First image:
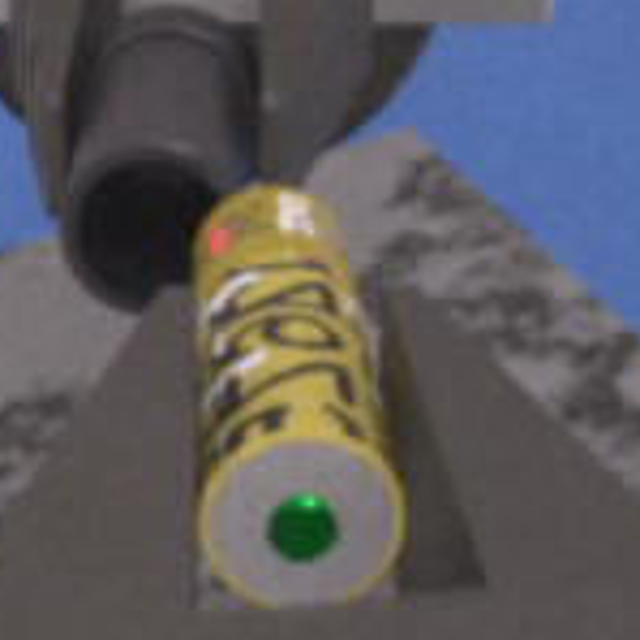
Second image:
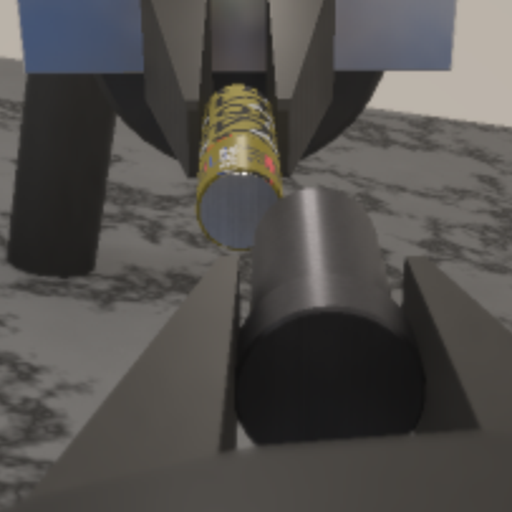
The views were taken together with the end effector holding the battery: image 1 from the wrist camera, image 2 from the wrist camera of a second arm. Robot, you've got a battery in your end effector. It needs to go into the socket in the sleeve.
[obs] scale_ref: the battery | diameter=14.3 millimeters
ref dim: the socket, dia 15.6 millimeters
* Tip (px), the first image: [270, 257]
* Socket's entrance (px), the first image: [152, 232]
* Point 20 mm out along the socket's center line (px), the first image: [141, 318]
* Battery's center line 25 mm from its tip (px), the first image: [284, 370]
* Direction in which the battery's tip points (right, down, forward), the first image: [-0.01, -0.40, 0.92]
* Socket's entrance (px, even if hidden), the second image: [315, 247]
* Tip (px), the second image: [240, 211]
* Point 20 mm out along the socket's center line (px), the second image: [311, 203]
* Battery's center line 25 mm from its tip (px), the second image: [239, 160]
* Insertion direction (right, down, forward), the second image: [0.00, 0.42, -0.91]
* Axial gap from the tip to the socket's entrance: 11 mm
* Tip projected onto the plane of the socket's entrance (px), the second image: [238, 235]
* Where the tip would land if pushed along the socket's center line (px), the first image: [269, 215]
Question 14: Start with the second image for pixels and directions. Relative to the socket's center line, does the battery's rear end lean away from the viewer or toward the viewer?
Toward
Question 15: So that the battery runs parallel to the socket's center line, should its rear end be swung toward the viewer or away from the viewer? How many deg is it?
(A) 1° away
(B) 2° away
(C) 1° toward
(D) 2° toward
B
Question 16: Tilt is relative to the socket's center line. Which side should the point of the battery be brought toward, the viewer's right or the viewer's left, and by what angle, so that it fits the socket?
The viewer's left, 2°
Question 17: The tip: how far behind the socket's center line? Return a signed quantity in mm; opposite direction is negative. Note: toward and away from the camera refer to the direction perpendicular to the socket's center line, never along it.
-2
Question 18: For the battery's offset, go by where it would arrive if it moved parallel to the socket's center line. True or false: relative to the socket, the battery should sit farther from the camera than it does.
True
